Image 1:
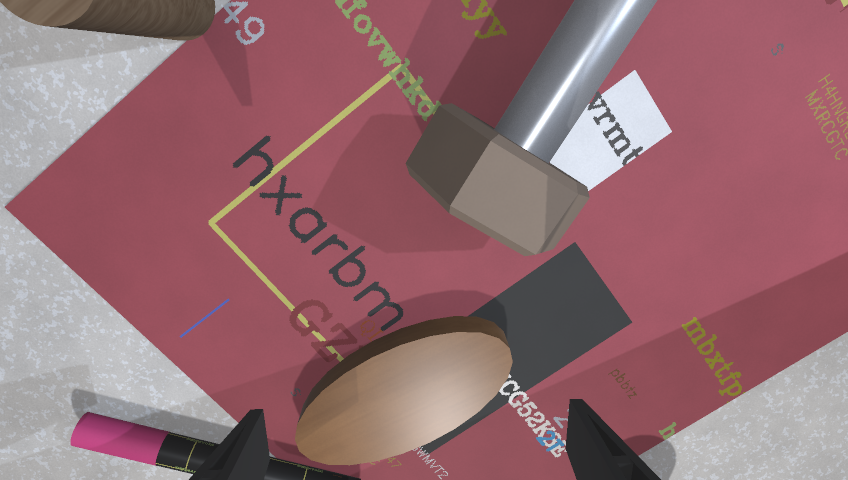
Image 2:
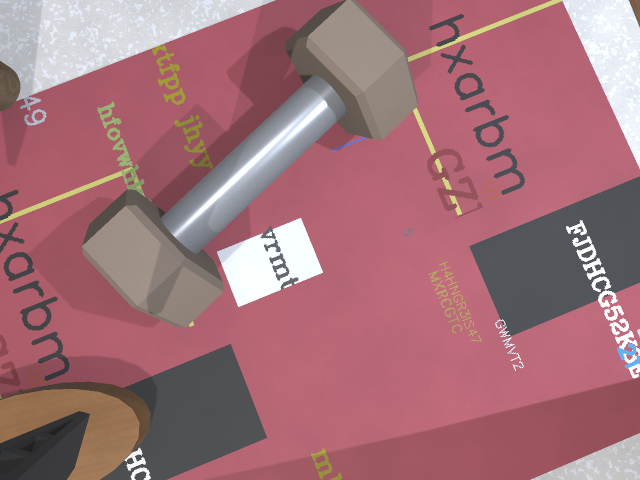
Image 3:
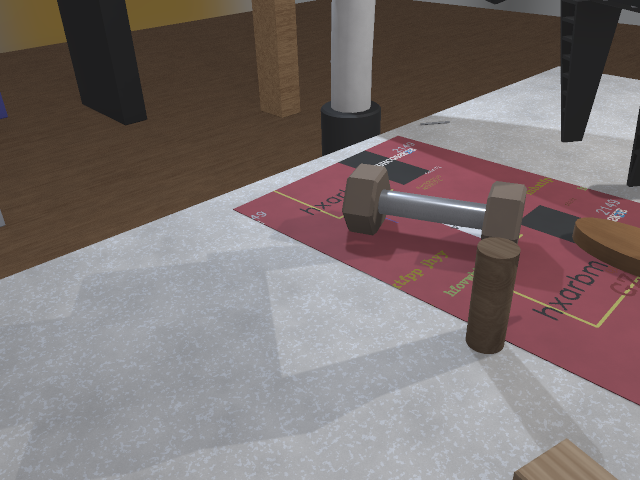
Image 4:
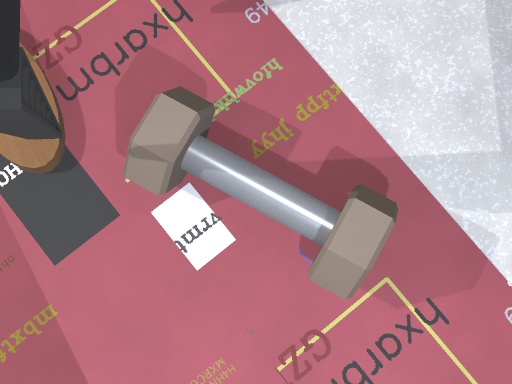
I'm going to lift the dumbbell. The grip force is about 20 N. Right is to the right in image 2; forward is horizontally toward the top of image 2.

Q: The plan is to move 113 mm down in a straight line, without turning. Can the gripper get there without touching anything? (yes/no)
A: no
